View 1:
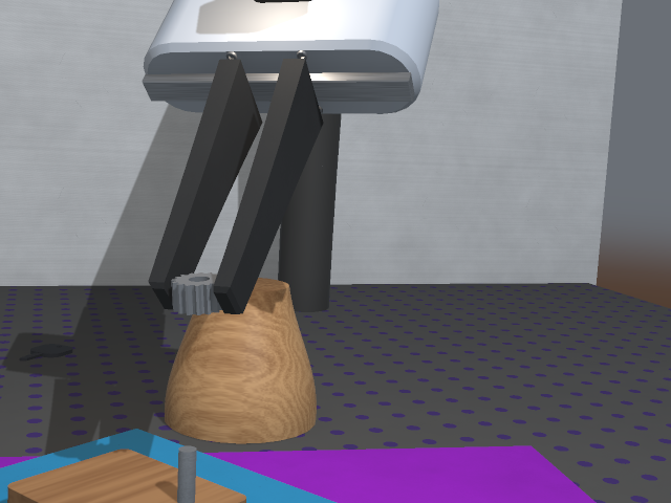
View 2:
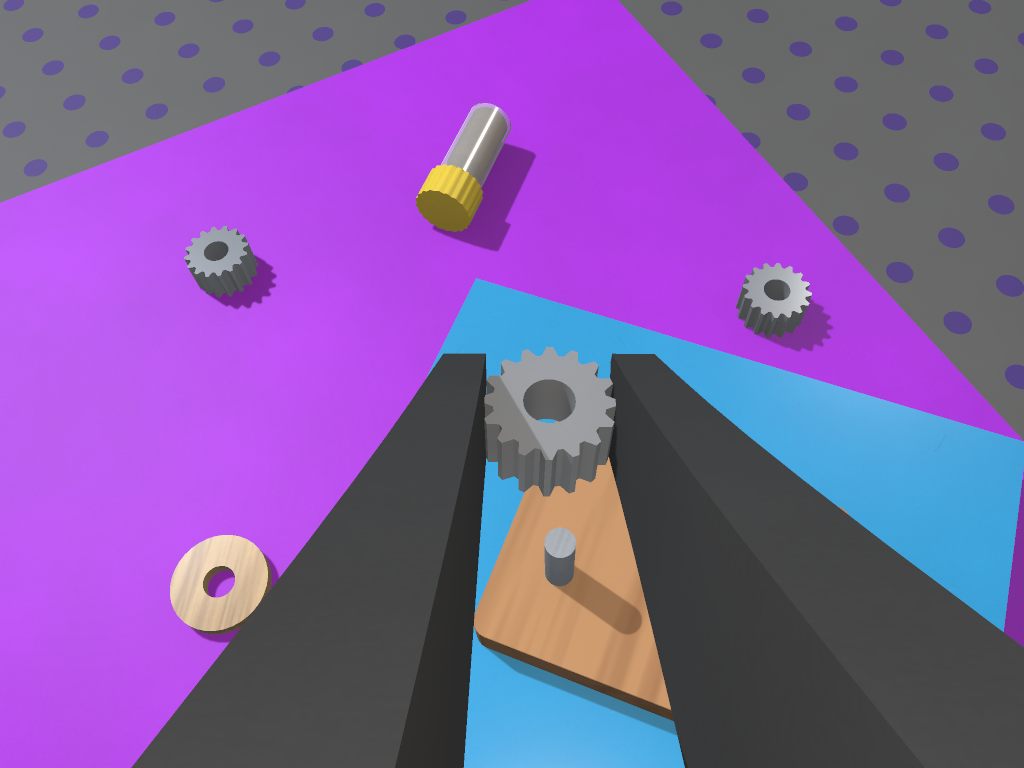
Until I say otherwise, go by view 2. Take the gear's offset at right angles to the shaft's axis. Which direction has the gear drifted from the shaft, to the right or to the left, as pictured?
It has drifted to the left.

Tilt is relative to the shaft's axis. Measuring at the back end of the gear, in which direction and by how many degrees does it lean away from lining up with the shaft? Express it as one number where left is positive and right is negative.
-2°

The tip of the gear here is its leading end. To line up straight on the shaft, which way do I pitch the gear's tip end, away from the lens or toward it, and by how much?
Away from the lens, 6°

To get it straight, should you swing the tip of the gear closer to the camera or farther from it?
farther

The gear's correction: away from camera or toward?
Away from the camera.

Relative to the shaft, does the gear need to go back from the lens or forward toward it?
Back from the lens, 2.0 mm.
